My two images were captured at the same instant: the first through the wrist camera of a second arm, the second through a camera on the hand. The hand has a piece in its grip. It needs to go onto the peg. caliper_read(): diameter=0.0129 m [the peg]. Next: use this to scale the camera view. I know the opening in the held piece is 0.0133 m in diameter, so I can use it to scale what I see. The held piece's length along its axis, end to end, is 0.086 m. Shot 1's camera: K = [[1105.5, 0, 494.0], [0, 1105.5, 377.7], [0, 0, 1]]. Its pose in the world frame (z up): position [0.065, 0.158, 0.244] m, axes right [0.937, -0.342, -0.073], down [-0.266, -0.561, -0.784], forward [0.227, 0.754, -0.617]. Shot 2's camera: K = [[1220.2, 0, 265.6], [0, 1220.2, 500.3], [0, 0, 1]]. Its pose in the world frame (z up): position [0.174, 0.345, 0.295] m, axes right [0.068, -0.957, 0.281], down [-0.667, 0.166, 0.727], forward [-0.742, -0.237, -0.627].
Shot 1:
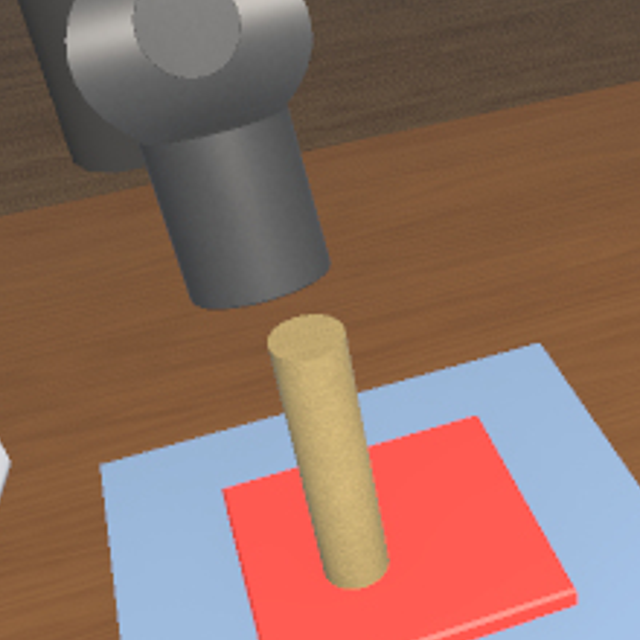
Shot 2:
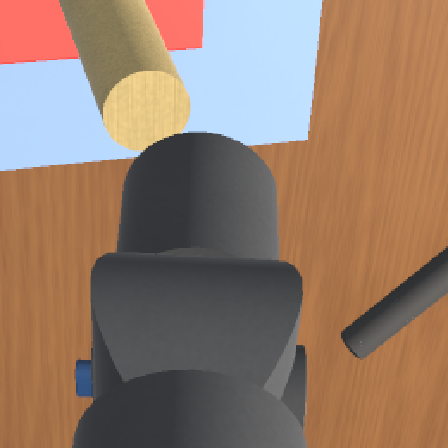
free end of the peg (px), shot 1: (306, 336)
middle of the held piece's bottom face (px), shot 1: (261, 282)
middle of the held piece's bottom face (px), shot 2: (200, 197)
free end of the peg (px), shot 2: (147, 111)
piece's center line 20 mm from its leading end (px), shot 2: (196, 291)
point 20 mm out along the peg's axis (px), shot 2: (179, 190)
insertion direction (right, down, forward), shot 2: [-0.28, -0.73, 0.63]
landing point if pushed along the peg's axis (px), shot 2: (175, 140)
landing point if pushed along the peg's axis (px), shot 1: (280, 359)
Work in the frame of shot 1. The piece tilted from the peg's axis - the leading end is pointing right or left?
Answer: right
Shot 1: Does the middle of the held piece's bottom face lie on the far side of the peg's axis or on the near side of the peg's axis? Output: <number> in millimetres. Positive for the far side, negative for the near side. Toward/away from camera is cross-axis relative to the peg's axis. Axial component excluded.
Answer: -5
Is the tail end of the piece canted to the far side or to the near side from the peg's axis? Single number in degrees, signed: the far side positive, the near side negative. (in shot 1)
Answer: 15.4
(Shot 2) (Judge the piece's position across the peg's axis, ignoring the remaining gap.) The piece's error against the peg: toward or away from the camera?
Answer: Away
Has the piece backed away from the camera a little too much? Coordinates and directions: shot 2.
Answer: Yes
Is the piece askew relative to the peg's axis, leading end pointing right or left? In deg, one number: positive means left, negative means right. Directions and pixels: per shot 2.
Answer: -15.4
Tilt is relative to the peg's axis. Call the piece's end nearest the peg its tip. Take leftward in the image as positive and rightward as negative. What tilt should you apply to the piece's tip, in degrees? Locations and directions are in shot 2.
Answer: 15.4°
